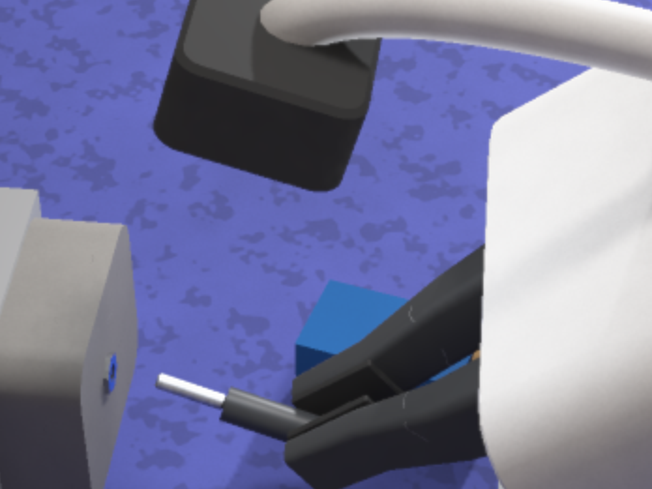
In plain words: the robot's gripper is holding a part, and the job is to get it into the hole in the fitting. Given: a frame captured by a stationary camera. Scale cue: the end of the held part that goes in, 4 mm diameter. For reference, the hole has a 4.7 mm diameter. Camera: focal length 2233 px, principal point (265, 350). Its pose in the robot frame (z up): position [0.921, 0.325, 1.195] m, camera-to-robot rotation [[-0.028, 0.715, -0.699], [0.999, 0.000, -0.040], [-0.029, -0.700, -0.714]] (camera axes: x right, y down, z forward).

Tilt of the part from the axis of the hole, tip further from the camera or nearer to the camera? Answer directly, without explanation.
nearer

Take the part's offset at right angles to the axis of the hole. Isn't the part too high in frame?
No

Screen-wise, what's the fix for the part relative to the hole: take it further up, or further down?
Take it further up on the screen.

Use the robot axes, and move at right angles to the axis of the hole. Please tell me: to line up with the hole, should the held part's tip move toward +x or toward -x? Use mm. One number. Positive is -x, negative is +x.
-2.1

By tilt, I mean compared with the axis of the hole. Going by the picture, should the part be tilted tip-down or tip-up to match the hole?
tip-down

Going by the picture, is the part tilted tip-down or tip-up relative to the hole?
tip-up

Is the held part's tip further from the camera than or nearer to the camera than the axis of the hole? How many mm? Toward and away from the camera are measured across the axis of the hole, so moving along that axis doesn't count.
Unclear from this view: somewhere between 0.0 mm and 11.0 mm further. I'd look again from closer, or from another side.

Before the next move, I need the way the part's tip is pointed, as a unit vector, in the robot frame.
[-0.19, -0.95, 0.26]

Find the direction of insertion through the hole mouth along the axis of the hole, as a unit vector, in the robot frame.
[-0.12, -0.99, 0.00]

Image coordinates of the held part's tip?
(156, 380)

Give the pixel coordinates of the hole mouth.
(112, 372)

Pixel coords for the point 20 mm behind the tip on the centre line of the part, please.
(232, 405)

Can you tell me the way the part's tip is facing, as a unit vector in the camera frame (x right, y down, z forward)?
[-0.95, -0.32, -0.01]

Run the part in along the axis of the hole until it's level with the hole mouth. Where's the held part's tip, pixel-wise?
(115, 376)

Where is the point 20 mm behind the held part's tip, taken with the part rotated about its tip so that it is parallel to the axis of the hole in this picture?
(235, 386)
